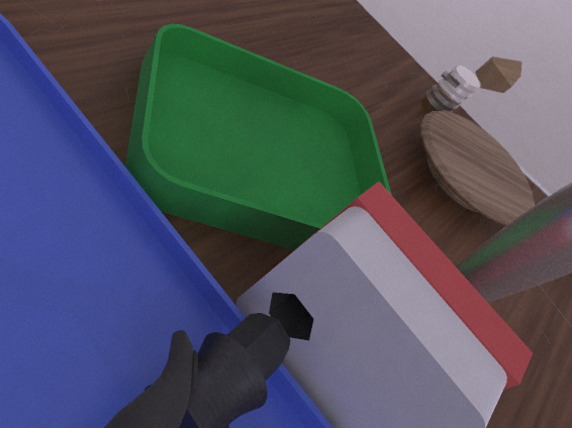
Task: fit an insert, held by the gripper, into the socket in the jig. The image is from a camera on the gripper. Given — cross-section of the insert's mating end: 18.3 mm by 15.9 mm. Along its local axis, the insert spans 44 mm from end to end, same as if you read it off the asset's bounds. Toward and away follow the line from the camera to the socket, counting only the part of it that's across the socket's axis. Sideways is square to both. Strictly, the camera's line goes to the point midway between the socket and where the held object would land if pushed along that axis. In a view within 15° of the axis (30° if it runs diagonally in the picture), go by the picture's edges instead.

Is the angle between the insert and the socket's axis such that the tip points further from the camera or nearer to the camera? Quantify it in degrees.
3 degrees nearer
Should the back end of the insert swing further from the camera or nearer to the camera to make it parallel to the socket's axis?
nearer
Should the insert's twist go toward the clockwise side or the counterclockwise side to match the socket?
counterclockwise
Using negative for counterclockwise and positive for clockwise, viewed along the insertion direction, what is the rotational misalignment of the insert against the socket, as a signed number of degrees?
+13°
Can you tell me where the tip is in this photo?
[272, 332]
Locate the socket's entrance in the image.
[290, 316]
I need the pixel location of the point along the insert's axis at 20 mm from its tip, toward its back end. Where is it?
[232, 371]
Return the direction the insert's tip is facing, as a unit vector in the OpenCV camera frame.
[0.67, -0.31, 0.67]
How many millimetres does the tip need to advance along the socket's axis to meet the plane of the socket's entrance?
10.4 mm
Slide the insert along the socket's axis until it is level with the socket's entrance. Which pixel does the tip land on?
[290, 316]
